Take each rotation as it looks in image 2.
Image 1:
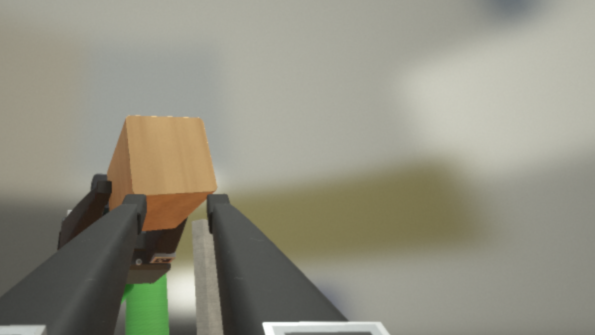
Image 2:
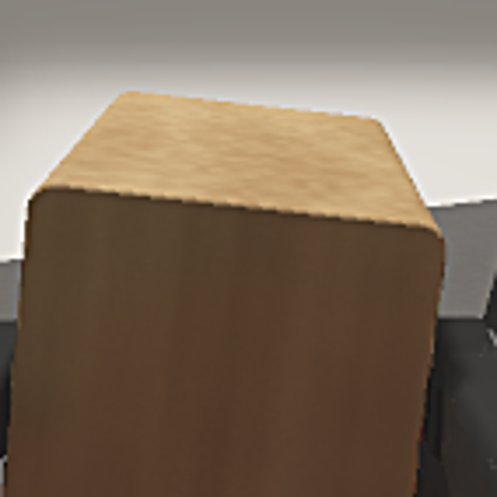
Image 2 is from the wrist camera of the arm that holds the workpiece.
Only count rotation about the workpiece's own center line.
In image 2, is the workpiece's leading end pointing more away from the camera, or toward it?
Away
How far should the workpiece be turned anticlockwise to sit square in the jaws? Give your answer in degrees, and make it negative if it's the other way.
6.6
